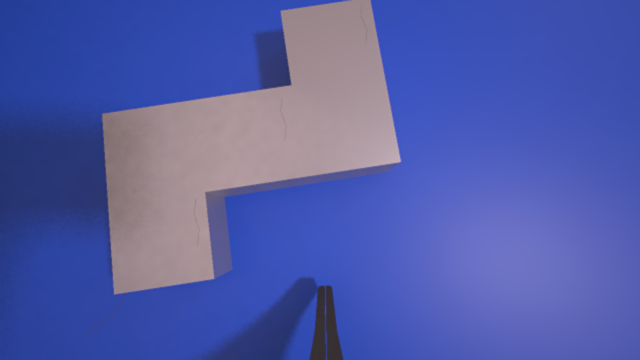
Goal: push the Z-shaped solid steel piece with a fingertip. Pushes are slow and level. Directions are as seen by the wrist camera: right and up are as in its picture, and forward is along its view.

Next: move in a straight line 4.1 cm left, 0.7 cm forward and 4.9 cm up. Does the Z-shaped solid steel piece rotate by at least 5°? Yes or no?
Yes

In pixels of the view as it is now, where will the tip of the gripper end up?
(196, 127)

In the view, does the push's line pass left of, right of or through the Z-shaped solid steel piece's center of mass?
Left of it
